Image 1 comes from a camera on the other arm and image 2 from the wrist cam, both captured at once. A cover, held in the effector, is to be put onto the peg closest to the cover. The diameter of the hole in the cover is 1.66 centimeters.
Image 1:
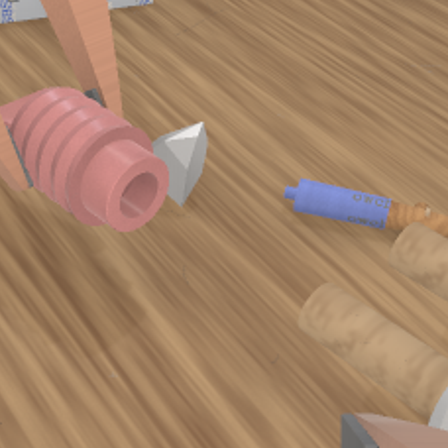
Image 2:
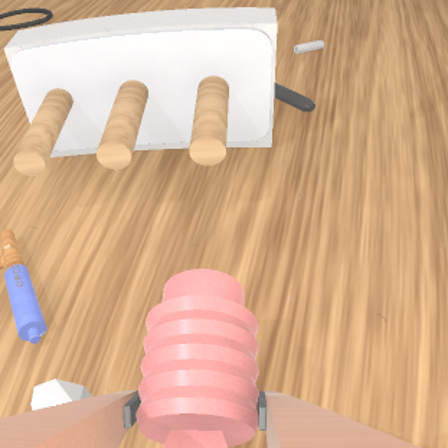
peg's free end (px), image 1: [316, 306]
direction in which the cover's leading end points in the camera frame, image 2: [0.00, -0.87, 0.49]
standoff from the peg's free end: 73.6 mm
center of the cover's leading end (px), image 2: [203, 292]
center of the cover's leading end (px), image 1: [139, 195]
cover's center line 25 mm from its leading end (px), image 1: [90, 162]
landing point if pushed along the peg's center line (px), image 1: [310, 313]
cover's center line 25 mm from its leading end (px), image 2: [200, 359]
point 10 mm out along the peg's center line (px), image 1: [290, 288]
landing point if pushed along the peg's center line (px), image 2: [213, 153]
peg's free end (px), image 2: [207, 152]
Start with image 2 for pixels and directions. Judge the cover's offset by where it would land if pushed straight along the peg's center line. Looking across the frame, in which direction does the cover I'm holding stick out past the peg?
To the right.
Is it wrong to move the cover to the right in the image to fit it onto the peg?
Yes
